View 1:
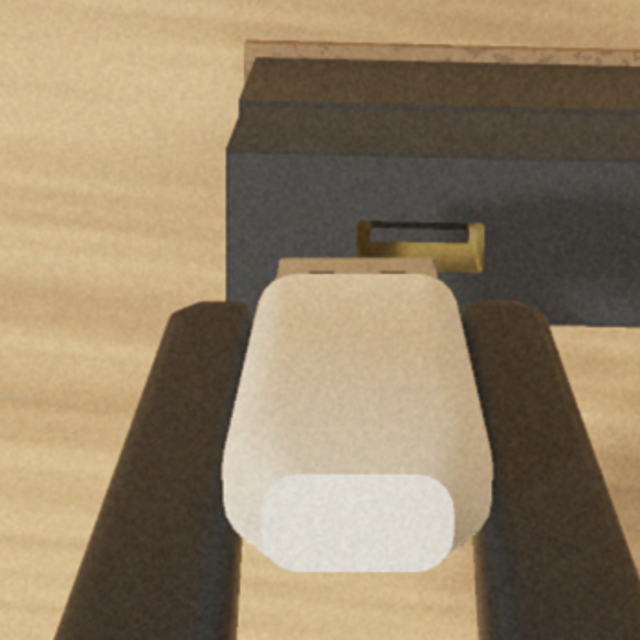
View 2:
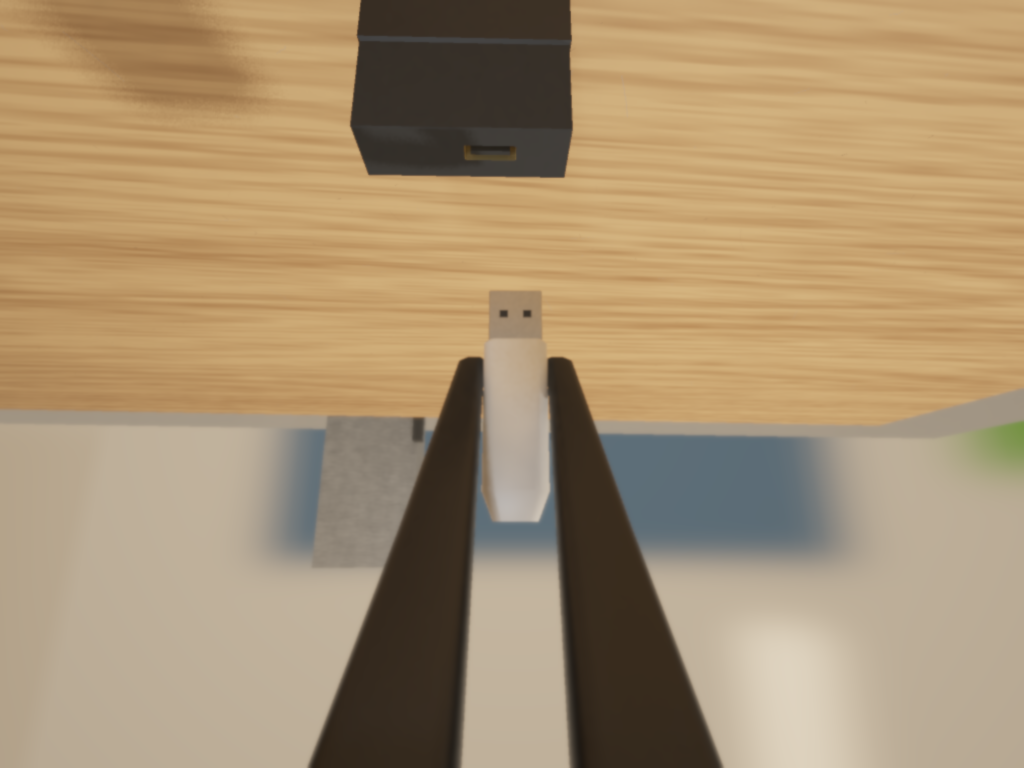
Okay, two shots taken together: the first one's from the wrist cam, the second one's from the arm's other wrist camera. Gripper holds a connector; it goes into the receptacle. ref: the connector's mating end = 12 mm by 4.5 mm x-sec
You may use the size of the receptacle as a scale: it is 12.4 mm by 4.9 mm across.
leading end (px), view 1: (357, 286)
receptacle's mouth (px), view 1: (419, 246)
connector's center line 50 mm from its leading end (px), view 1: (357, 518)
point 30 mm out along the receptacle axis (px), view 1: (432, 337)
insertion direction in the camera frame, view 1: [0.00, -0.31, 0.95]
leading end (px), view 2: (515, 294)
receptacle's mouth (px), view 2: (490, 153)
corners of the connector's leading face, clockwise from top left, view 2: (489, 290), (541, 290), (540, 298), (490, 298)
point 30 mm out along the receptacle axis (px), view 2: (488, 265)
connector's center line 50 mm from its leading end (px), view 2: (515, 517)
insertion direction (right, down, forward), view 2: [0.00, -0.96, 0.28]
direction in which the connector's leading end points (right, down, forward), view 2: [0.00, -0.97, 0.25]
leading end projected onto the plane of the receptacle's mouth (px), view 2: (515, 168)
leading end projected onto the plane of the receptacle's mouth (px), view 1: (358, 191)

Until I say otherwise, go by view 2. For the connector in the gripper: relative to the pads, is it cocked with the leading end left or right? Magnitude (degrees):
0°

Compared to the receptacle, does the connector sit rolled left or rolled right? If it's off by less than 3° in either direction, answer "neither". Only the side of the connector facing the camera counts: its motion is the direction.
neither

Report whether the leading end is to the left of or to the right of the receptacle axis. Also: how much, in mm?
right, 6.2 mm

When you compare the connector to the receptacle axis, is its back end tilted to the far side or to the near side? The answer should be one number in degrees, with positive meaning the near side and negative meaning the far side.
-2

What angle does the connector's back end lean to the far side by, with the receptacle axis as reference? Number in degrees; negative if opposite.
+2

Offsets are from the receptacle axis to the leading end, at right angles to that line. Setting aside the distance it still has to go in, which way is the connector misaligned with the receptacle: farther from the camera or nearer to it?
Farther
